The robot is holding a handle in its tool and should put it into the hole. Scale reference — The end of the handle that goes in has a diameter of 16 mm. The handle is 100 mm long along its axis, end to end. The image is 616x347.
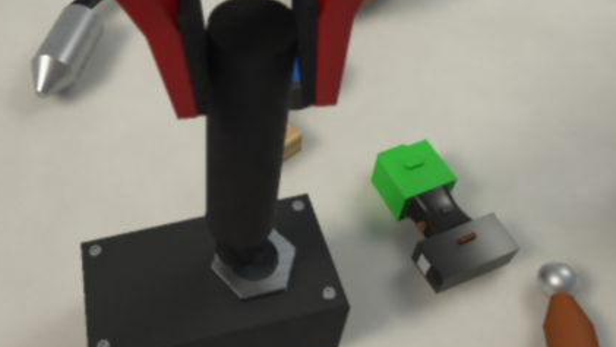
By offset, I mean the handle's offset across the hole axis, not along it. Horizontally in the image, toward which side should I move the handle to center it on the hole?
The right.
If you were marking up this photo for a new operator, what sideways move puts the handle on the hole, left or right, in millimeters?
Right, 5.2 mm
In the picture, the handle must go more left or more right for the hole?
More right
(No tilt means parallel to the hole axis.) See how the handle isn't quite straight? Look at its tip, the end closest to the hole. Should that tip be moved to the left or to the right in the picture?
Right
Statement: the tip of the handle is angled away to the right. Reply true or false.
false
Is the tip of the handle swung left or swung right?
It's swung left.
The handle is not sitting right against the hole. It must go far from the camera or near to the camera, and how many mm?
Near to the camera, by 1.3 mm.
